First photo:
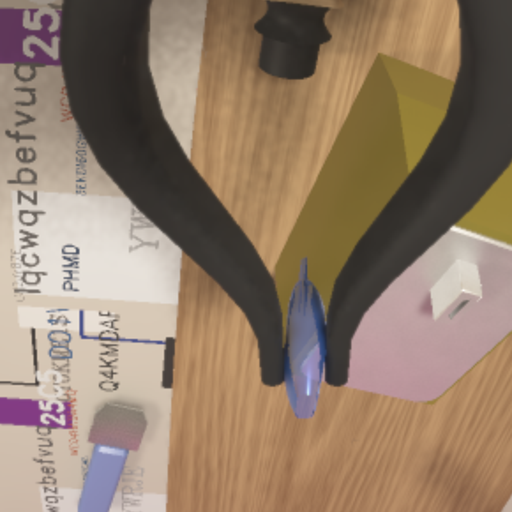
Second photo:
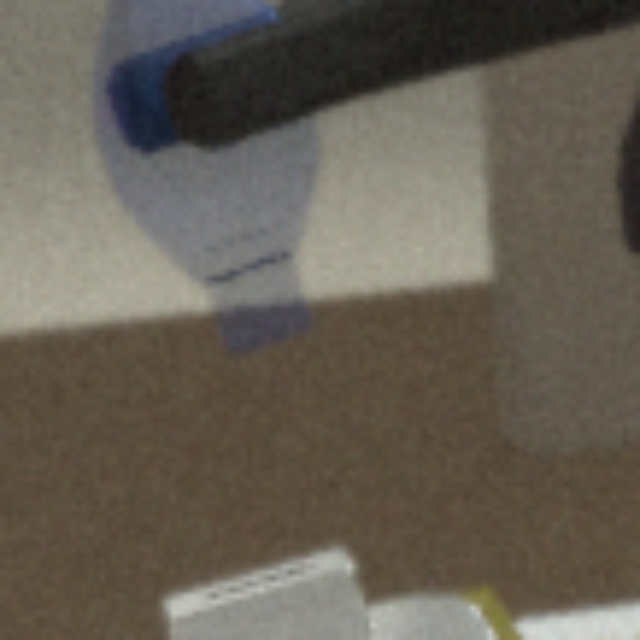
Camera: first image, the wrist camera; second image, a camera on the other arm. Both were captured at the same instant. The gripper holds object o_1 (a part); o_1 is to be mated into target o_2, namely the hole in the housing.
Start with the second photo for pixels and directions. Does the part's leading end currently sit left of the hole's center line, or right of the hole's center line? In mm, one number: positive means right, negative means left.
7

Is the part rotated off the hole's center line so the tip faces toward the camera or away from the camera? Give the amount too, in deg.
0 degrees

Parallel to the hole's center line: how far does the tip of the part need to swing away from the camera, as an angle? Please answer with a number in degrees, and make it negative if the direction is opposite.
0

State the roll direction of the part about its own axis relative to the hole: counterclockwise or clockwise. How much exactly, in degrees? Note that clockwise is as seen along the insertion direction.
Counterclockwise, 18 degrees

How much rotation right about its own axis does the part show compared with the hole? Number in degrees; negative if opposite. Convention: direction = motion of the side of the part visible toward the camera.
18

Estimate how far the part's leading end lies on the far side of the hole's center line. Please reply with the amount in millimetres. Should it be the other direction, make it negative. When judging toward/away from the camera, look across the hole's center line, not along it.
51

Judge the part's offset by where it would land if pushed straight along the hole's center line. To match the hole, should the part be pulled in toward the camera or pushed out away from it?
Pulled in
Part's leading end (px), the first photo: (302, 269)
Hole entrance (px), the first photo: (458, 309)
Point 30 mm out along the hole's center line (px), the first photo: (470, 402)
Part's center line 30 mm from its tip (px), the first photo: (304, 374)
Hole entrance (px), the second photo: (256, 583)
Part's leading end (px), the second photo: (268, 341)
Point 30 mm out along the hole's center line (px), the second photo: (152, 237)
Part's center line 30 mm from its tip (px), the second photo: (188, 50)
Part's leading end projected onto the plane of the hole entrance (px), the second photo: (294, 428)
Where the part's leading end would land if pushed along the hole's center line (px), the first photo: (302, 240)

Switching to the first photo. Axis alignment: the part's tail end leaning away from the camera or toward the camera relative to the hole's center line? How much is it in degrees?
Toward, 1 degree

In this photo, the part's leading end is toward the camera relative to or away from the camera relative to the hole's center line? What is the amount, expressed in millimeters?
Toward, 34 mm
